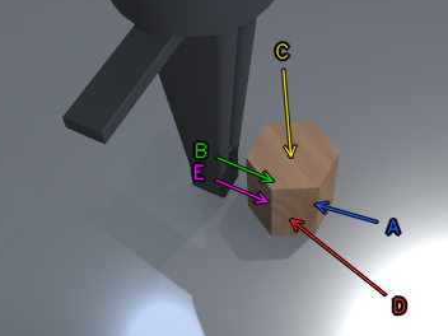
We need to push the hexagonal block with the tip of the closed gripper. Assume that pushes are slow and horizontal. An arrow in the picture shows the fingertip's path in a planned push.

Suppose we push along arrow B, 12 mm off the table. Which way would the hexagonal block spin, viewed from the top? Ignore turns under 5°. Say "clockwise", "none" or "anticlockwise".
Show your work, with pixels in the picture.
The push goes from (217, 157) to (272, 180).
In the picture, it goes mostly right.
The center of mass is at (291, 180). Projected to the push's height, it's at (291, 188).
The push's line passes through the center of mass.
Pushing right, through the center of mass, slides it with almost no turn.
Answer: none
